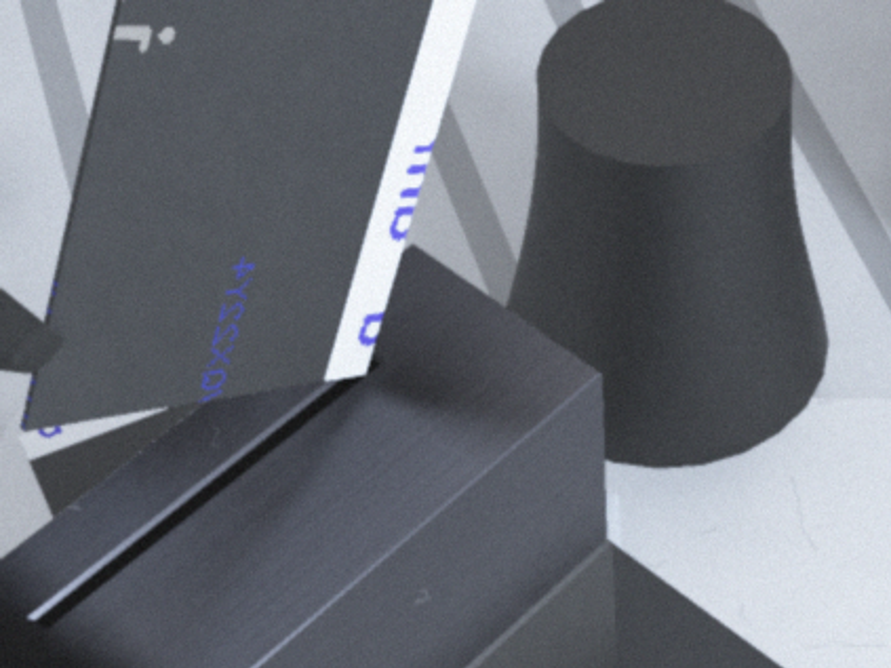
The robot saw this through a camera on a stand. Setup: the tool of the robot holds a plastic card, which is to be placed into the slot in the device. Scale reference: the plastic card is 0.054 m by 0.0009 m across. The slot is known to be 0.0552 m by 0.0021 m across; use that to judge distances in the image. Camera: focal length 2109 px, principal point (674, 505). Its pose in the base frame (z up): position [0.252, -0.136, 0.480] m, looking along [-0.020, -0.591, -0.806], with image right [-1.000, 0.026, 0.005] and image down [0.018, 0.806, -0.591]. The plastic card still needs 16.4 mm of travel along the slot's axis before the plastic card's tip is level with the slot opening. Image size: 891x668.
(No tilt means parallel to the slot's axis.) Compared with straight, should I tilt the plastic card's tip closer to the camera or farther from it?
Farther from the camera.
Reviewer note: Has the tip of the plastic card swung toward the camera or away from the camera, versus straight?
The tip has swung 21° toward the camera.
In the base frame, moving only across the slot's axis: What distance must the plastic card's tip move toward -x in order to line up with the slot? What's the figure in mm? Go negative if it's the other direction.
-1.8
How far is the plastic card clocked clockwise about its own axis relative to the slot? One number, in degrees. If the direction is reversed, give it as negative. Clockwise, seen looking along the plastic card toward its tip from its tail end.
0
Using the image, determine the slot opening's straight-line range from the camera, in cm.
27.0 cm
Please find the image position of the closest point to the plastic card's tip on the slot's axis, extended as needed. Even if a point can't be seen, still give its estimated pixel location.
(191, 400)
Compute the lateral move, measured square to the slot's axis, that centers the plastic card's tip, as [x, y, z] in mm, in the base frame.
[1.8, 0.1, 0.0]
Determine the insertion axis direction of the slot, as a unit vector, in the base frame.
[0.00, 0.00, -1.00]
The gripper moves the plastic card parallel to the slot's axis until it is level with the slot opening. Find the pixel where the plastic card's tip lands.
(229, 482)
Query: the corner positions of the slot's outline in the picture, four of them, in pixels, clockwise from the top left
(35, 615), (367, 354), (378, 362), (46, 625)
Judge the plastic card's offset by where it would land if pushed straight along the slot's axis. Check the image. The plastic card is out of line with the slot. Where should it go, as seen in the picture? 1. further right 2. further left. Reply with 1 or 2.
2
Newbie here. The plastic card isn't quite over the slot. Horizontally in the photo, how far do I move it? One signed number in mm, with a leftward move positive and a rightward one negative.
+1.8 mm
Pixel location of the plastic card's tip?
(206, 399)
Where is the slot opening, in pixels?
(214, 483)
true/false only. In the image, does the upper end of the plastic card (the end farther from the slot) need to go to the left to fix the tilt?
true
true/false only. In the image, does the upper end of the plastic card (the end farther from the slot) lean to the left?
false
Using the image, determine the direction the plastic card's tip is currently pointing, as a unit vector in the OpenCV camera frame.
[-0.32, 0.86, 0.40]
